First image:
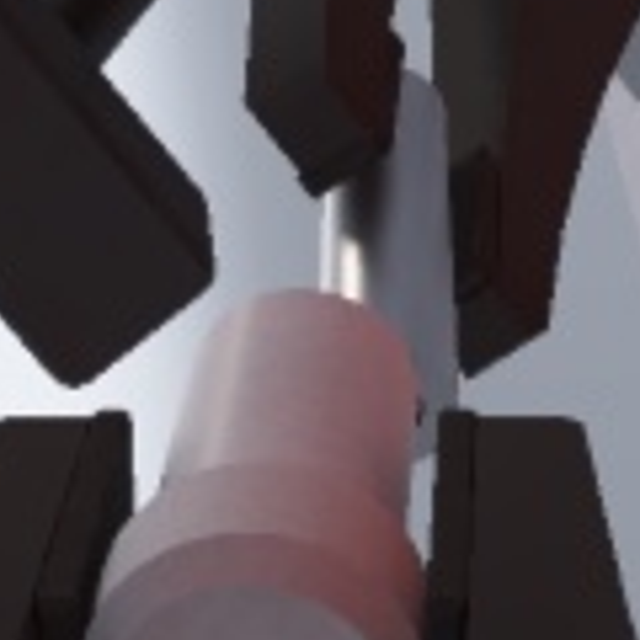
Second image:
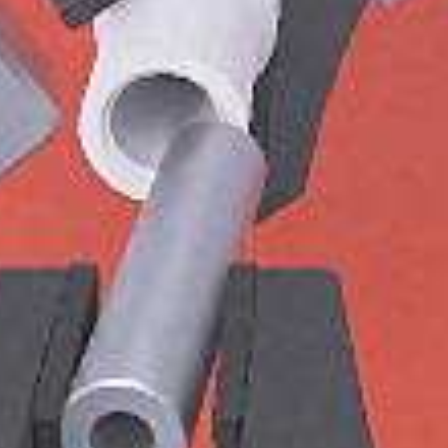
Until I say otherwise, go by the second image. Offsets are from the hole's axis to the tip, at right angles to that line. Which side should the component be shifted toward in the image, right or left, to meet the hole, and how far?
Left, 4.4 mm

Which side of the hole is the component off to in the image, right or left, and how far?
Right, 4.4 mm

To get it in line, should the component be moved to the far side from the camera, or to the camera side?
To the camera side, 2.2 mm.

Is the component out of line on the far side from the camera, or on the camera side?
On the far side from the camera, 2.2 mm.

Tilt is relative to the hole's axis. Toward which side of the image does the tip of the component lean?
Right

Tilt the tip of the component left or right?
Left
